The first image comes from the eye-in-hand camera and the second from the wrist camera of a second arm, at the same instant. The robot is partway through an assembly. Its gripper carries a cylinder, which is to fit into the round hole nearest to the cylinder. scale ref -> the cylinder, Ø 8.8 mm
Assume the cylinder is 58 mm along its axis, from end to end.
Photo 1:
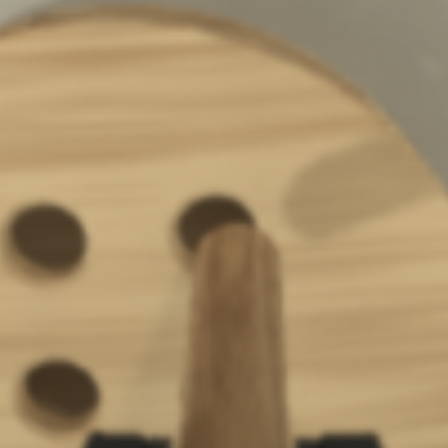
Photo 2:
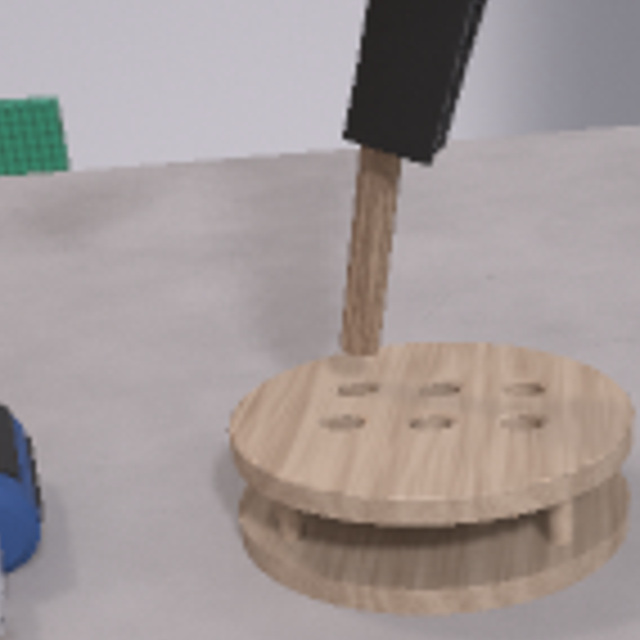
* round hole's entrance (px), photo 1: (217,236)
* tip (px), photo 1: (237,261)
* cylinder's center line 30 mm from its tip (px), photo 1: (234,401)
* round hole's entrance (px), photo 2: (355,387)
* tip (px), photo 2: (359,349)
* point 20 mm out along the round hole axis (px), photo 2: (349,299)
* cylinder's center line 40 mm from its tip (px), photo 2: (379,163)
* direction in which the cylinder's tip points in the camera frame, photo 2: [-0.12, 0.83, 0.54]
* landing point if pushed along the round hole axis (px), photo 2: (361,384)
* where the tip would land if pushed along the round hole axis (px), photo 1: (236,243)
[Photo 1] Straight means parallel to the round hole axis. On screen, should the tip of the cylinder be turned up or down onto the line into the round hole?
down
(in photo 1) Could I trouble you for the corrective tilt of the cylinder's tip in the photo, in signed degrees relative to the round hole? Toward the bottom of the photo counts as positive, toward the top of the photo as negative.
+10°
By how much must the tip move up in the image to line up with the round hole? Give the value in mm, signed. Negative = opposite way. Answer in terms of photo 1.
0.9
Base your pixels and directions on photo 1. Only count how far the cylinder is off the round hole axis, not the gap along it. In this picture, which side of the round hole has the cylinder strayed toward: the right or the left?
It has strayed toward the right.
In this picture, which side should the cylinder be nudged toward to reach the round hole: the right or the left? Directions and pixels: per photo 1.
It should be nudged toward the left.
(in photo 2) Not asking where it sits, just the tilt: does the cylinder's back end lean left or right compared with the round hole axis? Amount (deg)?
right, 9°
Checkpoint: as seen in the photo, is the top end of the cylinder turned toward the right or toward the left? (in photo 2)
right
